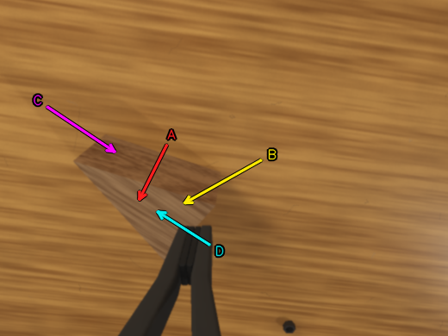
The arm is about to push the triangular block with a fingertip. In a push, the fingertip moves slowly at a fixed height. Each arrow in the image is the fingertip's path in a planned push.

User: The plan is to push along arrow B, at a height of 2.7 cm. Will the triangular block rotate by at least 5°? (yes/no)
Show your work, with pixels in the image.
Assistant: The push goes from (260, 160) to (184, 202).
In the image, it goes mostly left.
The center of mass is at (161, 192). Projected to the push's height, it's at (159, 197).
The push's line passes below the center of mass.
Pushing left, below the center of mass, turns it clockwise.
Answer: yes
